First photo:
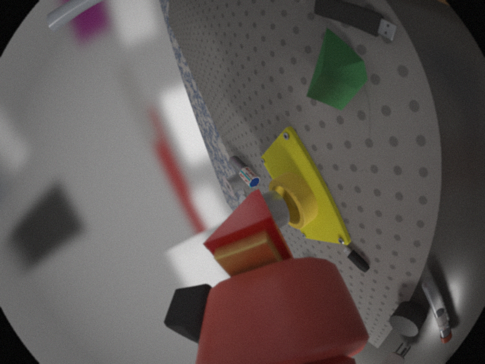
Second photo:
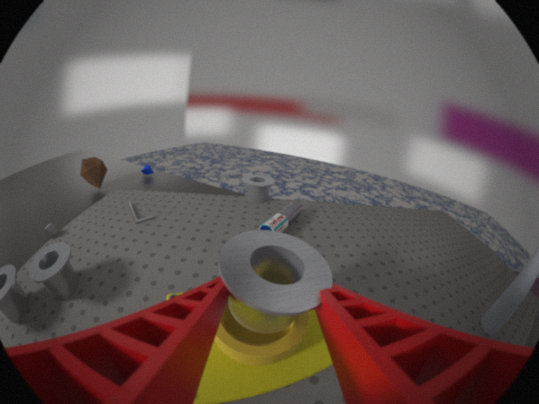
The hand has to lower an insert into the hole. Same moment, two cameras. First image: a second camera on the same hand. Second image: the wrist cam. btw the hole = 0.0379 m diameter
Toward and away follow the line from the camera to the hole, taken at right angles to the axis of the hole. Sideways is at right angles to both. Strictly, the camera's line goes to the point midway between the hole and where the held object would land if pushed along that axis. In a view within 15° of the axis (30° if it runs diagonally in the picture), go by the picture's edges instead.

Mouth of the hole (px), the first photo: (285, 205)
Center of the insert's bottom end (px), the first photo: (278, 207)
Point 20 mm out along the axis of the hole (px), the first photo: (267, 216)
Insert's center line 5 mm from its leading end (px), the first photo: (273, 209)
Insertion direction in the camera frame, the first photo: [0.85, -0.45, 0.26]
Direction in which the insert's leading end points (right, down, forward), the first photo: [0.90, -0.33, 0.28]
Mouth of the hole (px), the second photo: (258, 310)
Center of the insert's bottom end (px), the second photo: (263, 303)
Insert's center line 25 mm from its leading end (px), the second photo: (276, 268)
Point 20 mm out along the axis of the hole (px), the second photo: (261, 286)
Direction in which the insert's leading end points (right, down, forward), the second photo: [-0.22, 0.89, 0.40]
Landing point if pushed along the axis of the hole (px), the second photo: (262, 310)
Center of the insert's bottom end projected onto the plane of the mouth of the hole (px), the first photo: (284, 203)

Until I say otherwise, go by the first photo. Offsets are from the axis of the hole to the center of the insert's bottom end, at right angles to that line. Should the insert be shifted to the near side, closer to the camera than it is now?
No

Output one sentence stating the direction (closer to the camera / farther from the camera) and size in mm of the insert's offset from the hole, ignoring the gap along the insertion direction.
The insert is 1.0 mm closer to the camera.

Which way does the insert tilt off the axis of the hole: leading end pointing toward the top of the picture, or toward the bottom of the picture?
Down

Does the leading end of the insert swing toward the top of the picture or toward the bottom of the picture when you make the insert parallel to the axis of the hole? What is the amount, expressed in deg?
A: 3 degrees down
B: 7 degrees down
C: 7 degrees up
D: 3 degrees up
C

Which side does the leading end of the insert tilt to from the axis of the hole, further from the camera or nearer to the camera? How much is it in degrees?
Further, 4 degrees

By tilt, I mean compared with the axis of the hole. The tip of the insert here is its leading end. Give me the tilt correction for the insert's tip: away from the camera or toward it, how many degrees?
Toward the camera, 4°
